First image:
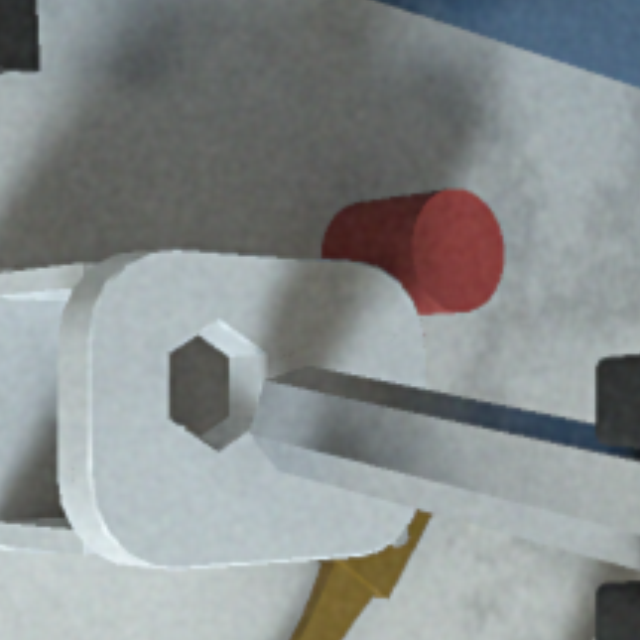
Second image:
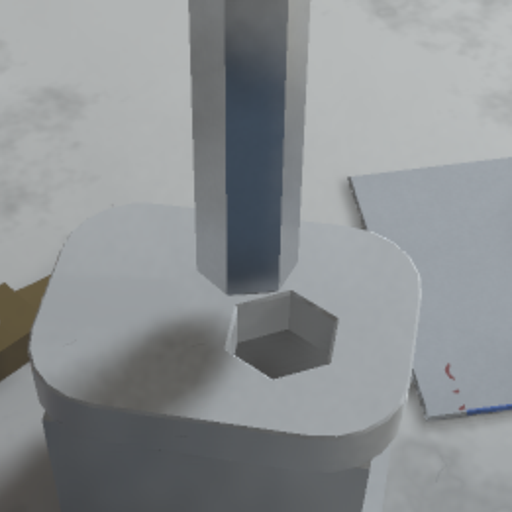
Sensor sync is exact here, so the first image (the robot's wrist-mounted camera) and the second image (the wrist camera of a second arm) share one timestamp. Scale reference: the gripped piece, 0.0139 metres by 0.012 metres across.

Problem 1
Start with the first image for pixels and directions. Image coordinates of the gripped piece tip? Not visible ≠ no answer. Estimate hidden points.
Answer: (288,417)

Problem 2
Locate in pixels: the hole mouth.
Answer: (218,385)

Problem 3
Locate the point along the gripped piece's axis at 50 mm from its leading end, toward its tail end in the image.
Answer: (579,486)

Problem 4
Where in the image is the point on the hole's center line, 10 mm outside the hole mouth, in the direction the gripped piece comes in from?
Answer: (264,384)

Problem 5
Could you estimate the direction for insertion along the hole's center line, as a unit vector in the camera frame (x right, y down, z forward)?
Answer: [-0.69, 0.00, 0.72]

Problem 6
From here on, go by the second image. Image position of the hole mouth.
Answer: (281,333)

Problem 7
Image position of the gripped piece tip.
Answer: (247,271)

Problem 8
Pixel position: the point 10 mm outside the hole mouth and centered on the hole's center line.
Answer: (285,283)

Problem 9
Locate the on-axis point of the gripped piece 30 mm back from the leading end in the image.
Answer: (249,62)

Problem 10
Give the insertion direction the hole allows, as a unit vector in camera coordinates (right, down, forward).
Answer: [0.05, 0.56, 0.83]

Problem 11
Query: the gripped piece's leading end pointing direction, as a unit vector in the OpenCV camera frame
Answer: [0.05, 0.68, 0.74]

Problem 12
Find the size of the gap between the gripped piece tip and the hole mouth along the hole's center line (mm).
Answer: 7 mm

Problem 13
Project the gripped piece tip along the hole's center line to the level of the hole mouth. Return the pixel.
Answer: (246,307)

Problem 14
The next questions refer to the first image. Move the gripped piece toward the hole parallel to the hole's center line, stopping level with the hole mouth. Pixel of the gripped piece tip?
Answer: (255,417)

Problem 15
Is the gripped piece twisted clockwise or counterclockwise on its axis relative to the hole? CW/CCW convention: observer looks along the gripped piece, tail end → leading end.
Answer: clockwise

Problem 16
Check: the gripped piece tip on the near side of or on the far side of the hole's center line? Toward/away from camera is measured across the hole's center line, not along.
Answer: far side

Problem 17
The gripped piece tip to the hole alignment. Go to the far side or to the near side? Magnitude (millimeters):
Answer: near side, 6 mm

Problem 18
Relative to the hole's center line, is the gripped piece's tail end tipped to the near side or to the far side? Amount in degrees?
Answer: far side, 2°

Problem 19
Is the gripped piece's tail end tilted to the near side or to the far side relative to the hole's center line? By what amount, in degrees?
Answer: far side, 2°

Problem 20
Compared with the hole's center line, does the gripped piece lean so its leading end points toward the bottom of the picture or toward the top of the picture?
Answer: up

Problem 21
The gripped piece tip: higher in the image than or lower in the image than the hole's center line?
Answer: lower
